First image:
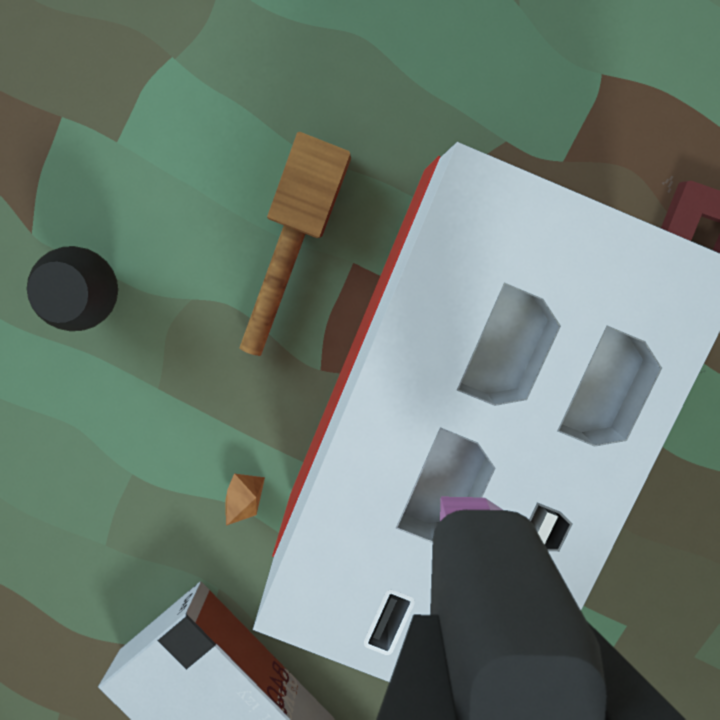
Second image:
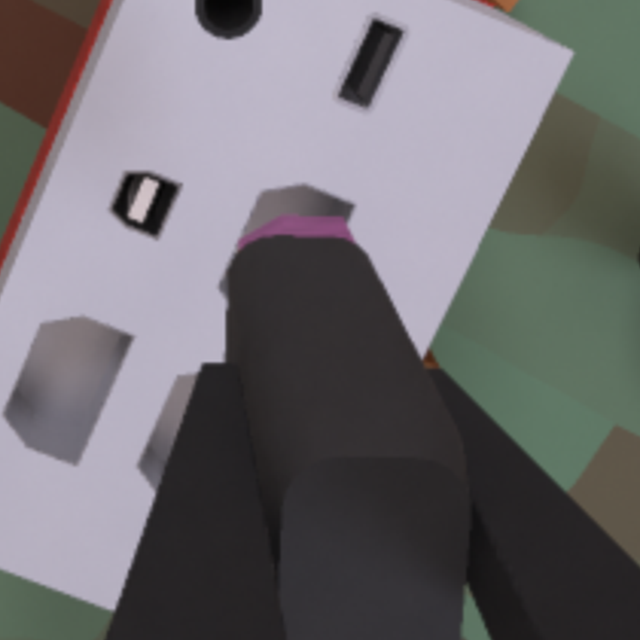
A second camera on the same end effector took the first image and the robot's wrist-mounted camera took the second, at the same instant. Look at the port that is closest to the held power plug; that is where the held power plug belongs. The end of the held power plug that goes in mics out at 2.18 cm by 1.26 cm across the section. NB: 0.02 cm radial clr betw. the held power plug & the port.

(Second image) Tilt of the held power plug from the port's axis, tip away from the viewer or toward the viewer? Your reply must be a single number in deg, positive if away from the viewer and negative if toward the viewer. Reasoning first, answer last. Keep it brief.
Tip at (286, 298)
50 mm back along its center line: (371, 581)
If it were straight, that would be at (370, 576)
The difference has a component of 5.1 px away from the viewer
At about 11.47 px/mm, that's 5.1 / 11.47 = 0.4 mm
Its tail end leans asin(0.4 / 50) = 0° that way
So: 0
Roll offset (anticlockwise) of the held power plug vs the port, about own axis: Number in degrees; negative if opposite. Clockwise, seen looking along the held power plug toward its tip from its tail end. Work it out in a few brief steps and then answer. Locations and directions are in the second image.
Across its tip, its midline runs from (235, 297) to (337, 299)
Matched to the port, that would run from (239, 280) to (333, 317)
So it's rolled about 21° anticlockwise
So: 21
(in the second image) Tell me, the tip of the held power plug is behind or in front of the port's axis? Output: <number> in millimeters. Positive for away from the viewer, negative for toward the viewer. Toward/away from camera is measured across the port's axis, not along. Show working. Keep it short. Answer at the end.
The second image: tip at (286, 298), port at (281, 256)
The first image: tip at (474, 557), port at (448, 490)
Let g be the gap along the axis, d the offset away from the second image's camera, and s the offset to the right in the second image
s ≈ -1.0 mm
In the second image it looks 5.0 mm out along the axis: 0.4 g + 0.92 d + 0.01 s = 5.0
In the first image it looks 12.1 mm out along the axis: 0.34 g - 0.94 d + 0.01 s = 12.1
Solving: g = 23.0 mm, d = -4.6 mm
So: -4.6
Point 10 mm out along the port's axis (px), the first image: (453, 508)
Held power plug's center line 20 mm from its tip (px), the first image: (492, 613)
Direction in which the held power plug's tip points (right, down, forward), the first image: [0.01, -0.16, 0.99]
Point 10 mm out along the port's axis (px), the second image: (291, 285)
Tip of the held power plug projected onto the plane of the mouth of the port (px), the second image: (265, 230)
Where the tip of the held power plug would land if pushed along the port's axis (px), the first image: (459, 509)
